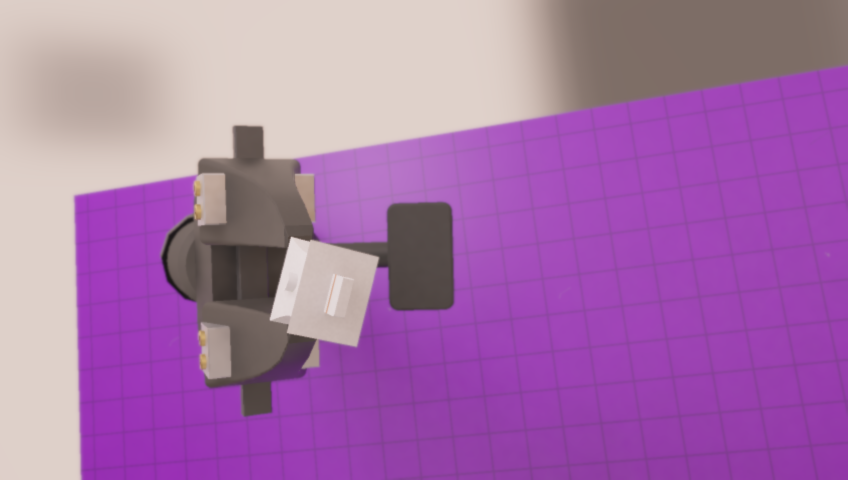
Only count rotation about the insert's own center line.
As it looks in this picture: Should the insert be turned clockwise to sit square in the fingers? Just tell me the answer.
No

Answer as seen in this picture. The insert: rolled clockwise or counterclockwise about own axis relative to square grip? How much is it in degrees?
Clockwise, 16°
